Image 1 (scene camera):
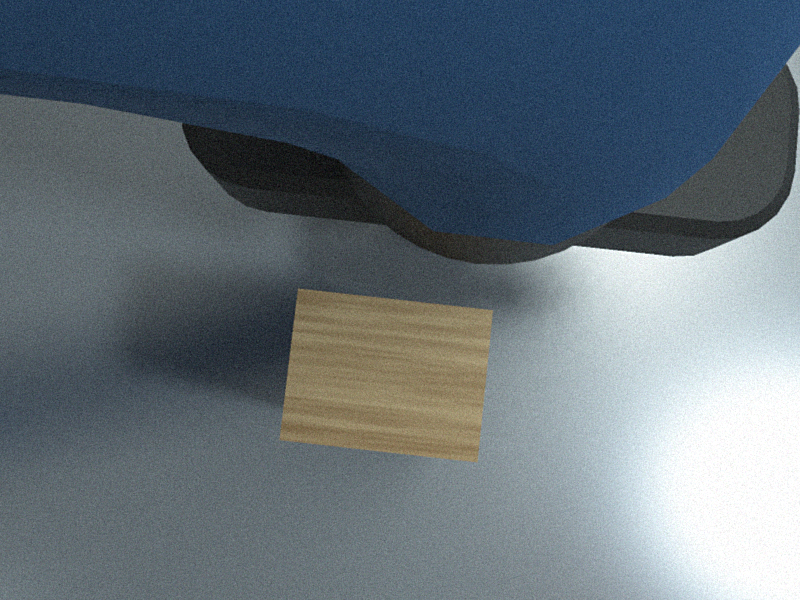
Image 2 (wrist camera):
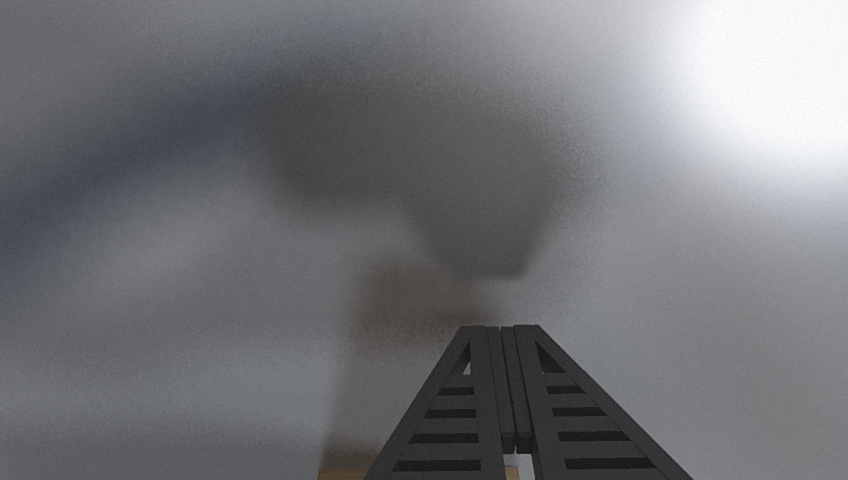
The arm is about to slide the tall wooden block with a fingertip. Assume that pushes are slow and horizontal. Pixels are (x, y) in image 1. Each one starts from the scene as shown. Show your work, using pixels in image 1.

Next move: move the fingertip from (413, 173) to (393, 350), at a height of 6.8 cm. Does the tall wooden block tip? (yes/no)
Center of mass: (389, 376)
The push is 6.8 cm up, and the edge of the base is 1.7 cm past the center of mass.
Tipping takes table friction over about 0.2, and most tables have more.
Answer: yes

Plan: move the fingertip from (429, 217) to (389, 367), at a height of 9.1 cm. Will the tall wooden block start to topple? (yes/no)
Center of mass: (389, 376)
The push is 9.1 cm up, and the edge of the base is 1.8 cm past the center of mass.
Tipping takes table friction over about 0.2, and most tables have more.
Answer: yes
